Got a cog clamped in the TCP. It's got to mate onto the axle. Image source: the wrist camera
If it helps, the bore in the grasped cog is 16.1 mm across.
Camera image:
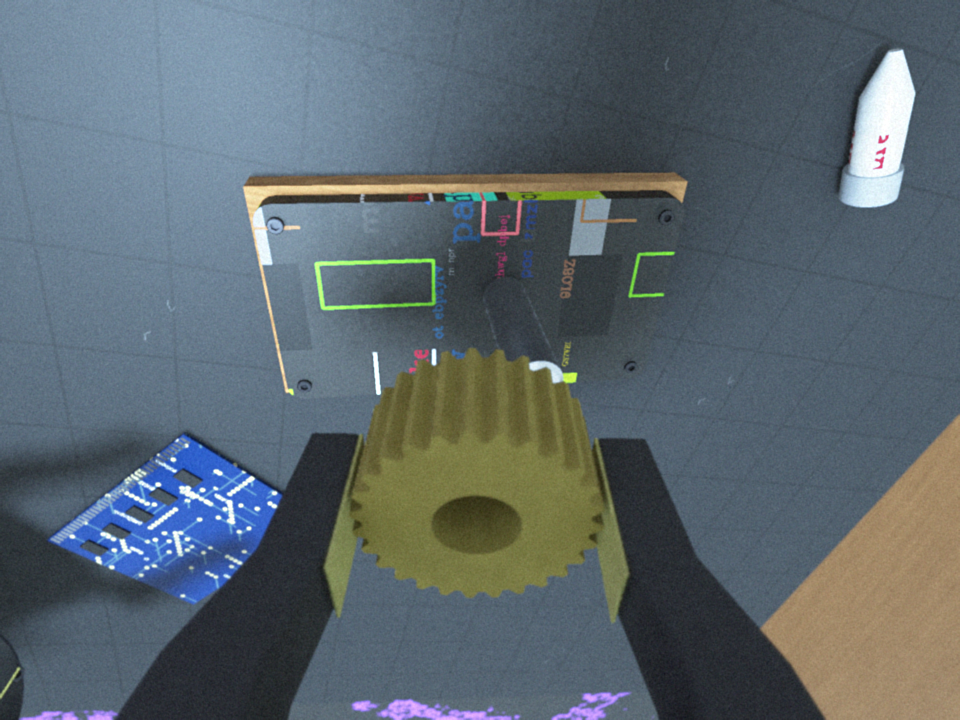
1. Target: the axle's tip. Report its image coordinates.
(538, 386)

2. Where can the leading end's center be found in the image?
(478, 435)

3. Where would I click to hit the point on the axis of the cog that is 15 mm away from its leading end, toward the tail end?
(477, 491)

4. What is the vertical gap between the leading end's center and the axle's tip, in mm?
15 mm

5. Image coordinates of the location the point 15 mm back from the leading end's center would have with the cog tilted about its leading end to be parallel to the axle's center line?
(489, 490)

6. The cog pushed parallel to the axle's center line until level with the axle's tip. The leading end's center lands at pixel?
(469, 392)

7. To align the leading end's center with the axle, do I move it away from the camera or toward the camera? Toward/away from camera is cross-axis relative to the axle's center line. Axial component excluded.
away
